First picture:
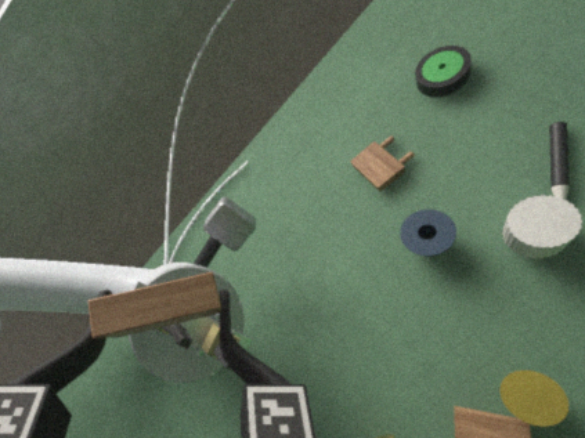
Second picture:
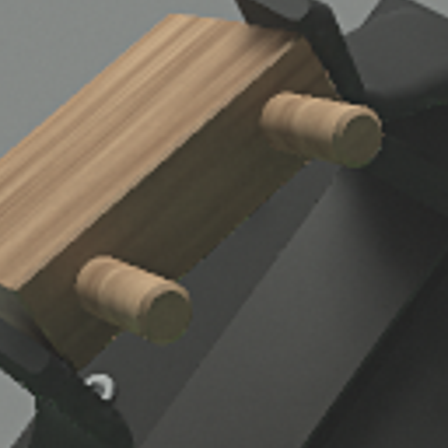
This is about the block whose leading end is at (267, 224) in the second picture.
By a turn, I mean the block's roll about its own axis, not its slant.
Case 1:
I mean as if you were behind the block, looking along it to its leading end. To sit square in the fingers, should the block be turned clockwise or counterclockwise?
Clockwise
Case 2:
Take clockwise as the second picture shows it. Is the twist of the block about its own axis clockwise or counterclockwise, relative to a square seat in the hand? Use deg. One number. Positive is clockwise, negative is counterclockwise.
+13
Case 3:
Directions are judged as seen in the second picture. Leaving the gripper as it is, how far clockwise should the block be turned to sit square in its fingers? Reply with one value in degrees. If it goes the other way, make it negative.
-13
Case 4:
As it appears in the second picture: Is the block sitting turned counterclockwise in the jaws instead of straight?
No
